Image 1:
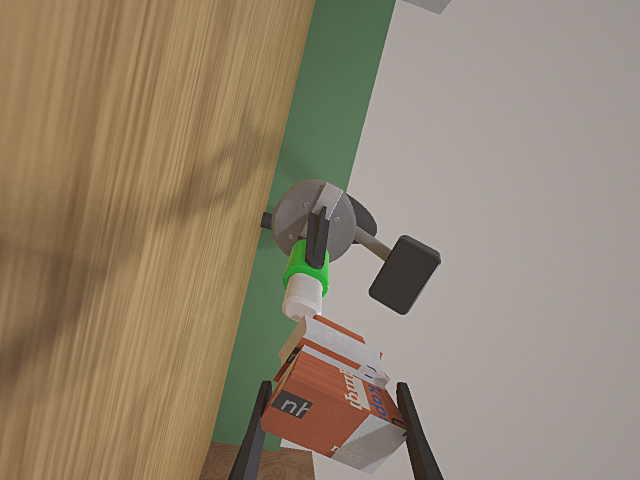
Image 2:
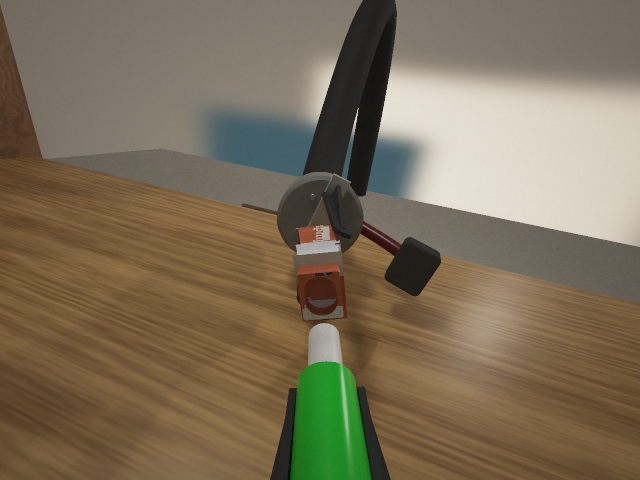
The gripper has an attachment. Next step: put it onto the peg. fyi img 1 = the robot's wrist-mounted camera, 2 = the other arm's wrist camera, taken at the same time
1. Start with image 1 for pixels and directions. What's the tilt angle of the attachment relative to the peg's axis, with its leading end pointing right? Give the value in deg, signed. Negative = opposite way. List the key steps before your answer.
Leading end at [329, 341]
30 mm back along its center line: [332, 396]
If it were straight, that would be at [329, 398]
The difference has a component of 2.3 px right
At about 2.79 px/mm, that's 2.3 / 2.79 = 0.8 mm
Its tail end leans asin(0.8 / 30) = 2° that way, so its leading end points left
Final answer: -2
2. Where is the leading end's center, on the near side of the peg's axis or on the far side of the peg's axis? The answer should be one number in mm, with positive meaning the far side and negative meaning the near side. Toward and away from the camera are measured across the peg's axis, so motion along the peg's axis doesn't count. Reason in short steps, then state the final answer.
Image 1: leading end at [329, 341], peg at [301, 313]
Image 2: leading end at [320, 296], peg at [324, 338]
Let g be the gap along the axis, d the offset away from image 1's camera, and s the offset to the right in image 1
s ≈ 14.3 mm
In image 1 it looks 10.7 mm out along the axis: 0.58 g + 0.81 d - 0.07 s = 10.7
In image 2 it looks -0.6 mm across the axis (right is positive): -0.92 d + 0.38 s = -0.6
Solving: g = 11.0 mm, d = 6.6 mm
Final answer: 6.6
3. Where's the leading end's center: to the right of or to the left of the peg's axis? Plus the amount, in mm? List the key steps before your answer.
Leading end at [329, 341], peg at [301, 313]
Gap along the axis ≈ 10.9 mm
Pushed straight on, it lands at [329, 326]
Its miss has a component of 29.3 px right
Scale that way ≈ 2.04 px/mm
Offset = 29.3 / 2.04 = 14.4 mm
Final answer: 14.4 mm right
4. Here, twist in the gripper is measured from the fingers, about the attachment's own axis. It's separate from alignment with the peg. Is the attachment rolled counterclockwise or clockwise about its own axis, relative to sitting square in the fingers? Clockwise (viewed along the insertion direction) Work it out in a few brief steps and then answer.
Across its leading end, its midline runs from [304, 329] to [353, 353]
Square in the fingers, that would run from [301, 342] to [358, 341]
So it's rolled about 32° clockwise
Final answer: Clockwise
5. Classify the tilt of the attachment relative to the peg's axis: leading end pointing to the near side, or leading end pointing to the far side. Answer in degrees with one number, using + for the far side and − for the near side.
2
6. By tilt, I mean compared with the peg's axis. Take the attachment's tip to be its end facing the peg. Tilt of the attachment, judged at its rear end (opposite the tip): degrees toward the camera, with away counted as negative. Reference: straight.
2°
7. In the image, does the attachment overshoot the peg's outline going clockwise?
Yes.
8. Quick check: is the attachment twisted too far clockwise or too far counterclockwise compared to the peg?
clockwise
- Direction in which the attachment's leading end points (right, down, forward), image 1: [0.02, -0.35, 0.94]
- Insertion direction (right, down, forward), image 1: [0.05, -0.38, 0.92]
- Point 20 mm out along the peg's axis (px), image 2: [322, 313]
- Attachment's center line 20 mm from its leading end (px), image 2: [321, 277]
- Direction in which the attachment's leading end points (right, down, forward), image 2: [-0.04, 0.37, -0.93]
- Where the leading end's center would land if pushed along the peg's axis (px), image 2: [321, 309]
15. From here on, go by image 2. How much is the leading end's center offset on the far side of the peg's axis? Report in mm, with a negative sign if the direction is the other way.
-15.8
